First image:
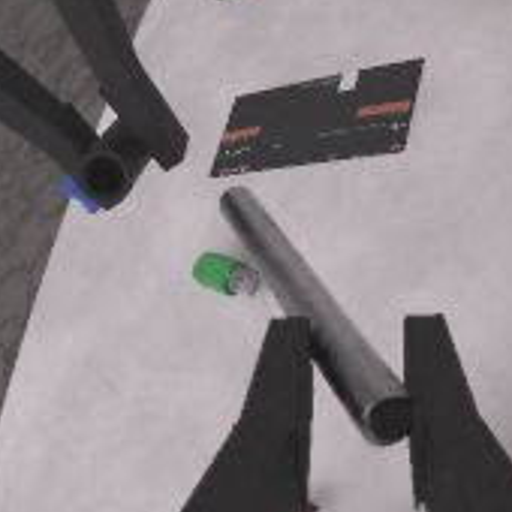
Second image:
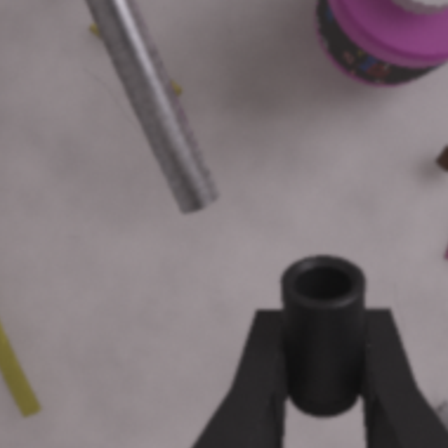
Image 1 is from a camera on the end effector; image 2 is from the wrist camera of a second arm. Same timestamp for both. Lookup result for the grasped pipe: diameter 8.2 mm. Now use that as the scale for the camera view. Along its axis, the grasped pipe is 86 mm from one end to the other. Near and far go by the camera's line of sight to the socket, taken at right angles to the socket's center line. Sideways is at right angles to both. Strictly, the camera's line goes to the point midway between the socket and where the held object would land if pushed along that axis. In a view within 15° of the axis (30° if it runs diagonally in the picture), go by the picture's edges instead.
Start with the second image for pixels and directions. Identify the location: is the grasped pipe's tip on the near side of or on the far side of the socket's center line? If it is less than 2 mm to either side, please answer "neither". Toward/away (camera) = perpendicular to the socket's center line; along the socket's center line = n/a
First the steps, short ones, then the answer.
The second image: tip at (200, 203), socket at (323, 278)
The first image: tip at (237, 203), socket at (103, 178)
Let g be the gap along the axis, d the offset away from the second image's camera, and s the offset to the right in the second image
s ≈ -20.1 mm
In the second image it looks 14.3 mm out along the axis: 0.79 g + 0.6 d + 0.08 s = 14.3
In the first image it looks 27.1 mm across the axis (right is positive): 0.99 d - 0.16 s = 27.1
Solving: g = 1.8 mm, d = 24.1 mm
=> Far side

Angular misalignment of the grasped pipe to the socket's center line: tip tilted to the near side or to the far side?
Near side

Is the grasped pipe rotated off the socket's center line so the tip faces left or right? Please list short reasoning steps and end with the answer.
Tip at (200, 203)
30 mm back along its center line: (134, 57)
If it were straight, that would be at (183, 49)
The difference has a component of 53.0 px left
At about 5.73 px/mm, that's 53.0 / 5.73 = 9.2 mm
Its back end leans asin(9.2 / 30) = 18° that way, so its tip points right
=> Right

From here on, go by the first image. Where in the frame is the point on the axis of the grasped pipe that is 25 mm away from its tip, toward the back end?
(265, 244)

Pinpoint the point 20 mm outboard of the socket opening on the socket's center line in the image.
(76, 214)

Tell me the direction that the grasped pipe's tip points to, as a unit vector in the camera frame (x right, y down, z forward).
[-0.36, -0.39, 0.84]

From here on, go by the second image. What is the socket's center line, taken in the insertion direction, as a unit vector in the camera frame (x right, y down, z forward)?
[0.00, 0.81, 0.58]

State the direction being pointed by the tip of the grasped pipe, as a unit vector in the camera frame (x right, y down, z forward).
[0.33, 0.83, 0.45]

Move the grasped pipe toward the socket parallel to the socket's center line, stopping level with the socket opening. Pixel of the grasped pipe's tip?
(201, 210)

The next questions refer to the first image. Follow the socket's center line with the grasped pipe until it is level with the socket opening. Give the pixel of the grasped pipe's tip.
(238, 200)
